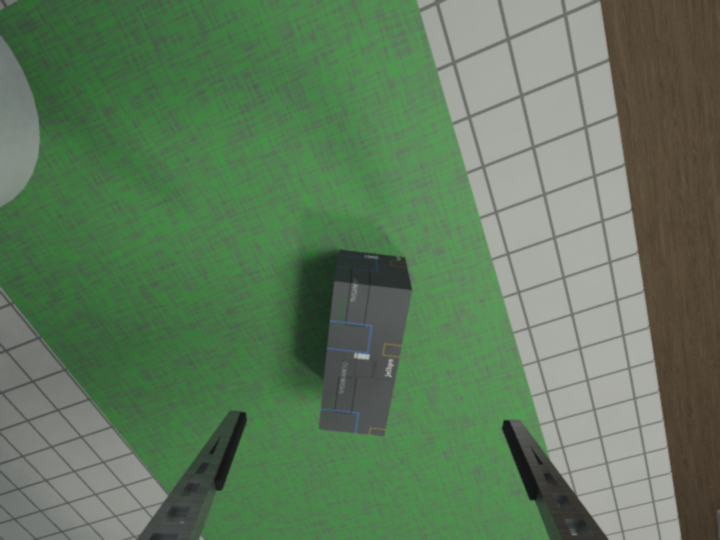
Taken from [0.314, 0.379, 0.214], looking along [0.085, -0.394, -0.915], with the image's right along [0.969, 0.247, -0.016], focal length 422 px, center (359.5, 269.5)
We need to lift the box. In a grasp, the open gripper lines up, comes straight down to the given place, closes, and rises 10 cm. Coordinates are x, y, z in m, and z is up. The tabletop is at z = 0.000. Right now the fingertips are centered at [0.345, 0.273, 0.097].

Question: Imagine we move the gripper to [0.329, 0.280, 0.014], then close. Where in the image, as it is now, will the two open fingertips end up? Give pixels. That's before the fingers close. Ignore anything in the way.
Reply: [259, 287] and [433, 292]

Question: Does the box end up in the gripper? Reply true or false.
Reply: true

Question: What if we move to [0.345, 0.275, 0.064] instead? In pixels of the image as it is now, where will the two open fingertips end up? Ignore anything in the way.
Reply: [267, 356] and [481, 362]

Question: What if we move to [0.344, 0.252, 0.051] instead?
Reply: [263, 379] and [456, 385]
